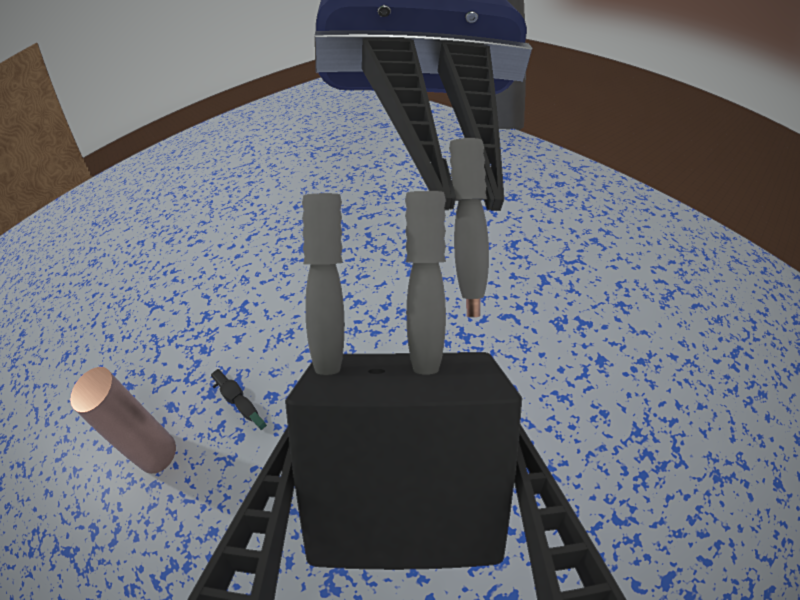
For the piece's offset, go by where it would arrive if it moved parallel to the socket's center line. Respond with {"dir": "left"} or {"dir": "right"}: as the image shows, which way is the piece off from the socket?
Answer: {"dir": "right"}
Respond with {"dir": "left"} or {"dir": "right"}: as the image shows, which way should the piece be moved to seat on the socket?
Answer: {"dir": "left"}
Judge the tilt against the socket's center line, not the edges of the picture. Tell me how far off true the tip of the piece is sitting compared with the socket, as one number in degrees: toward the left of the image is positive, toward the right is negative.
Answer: -2°
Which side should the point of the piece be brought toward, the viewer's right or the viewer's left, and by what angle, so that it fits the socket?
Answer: The viewer's left, 2°
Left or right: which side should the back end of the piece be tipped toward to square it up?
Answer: Right
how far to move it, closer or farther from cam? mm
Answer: closer, 15.5 mm
